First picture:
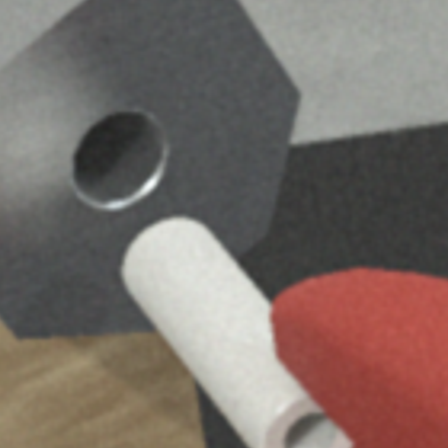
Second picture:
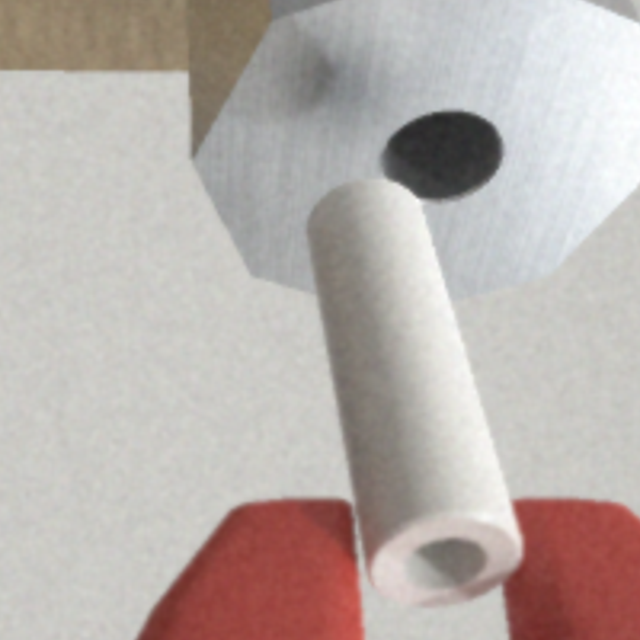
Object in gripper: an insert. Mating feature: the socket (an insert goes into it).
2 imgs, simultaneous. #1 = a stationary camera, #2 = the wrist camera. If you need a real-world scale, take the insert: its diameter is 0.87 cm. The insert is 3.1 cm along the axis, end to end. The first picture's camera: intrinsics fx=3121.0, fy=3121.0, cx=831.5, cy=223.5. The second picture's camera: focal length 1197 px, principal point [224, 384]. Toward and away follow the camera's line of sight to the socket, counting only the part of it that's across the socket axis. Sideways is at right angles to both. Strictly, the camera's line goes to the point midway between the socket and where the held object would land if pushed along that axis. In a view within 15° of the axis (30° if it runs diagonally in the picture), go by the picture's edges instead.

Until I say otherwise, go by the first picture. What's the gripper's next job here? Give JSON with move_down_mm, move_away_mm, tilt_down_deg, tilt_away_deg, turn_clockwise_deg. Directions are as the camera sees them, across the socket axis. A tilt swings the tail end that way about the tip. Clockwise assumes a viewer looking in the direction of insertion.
{"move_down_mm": -4.1, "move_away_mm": -5.7, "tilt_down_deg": -6, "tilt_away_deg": 5, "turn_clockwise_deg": 0}
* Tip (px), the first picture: [170, 262]
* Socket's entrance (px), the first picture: [119, 158]
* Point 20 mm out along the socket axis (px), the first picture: [234, 256]
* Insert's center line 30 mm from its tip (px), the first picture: [306, 432]
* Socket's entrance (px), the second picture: [440, 159]
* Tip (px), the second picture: [364, 227]
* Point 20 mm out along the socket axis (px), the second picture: [483, 358]
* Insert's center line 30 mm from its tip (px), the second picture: [441, 552]
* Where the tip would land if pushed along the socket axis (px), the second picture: [353, 154]
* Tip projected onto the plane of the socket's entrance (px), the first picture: [126, 224]
